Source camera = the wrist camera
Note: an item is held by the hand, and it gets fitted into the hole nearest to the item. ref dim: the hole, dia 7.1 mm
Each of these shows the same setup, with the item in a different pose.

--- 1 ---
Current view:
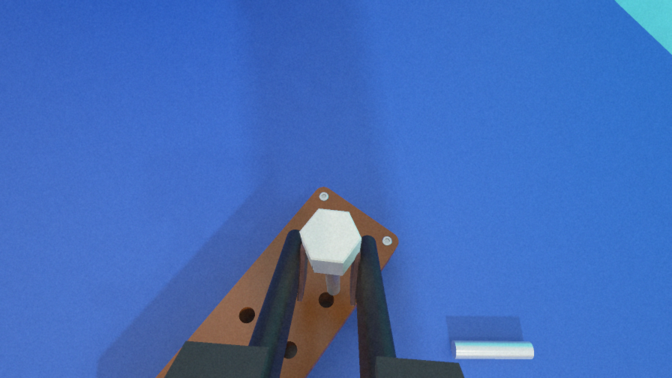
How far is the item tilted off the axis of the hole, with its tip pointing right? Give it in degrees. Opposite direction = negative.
2

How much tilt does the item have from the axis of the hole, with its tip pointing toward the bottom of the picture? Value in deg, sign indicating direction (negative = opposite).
0
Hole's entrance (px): [326, 299]
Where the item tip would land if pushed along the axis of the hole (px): [333, 290]

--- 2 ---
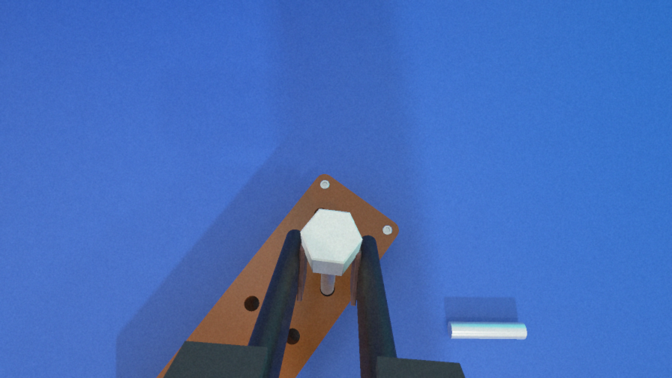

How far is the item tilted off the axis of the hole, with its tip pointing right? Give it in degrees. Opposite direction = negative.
-1

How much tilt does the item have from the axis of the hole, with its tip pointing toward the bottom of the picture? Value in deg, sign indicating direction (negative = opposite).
9
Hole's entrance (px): [327, 288]
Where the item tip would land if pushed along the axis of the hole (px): [327, 288]
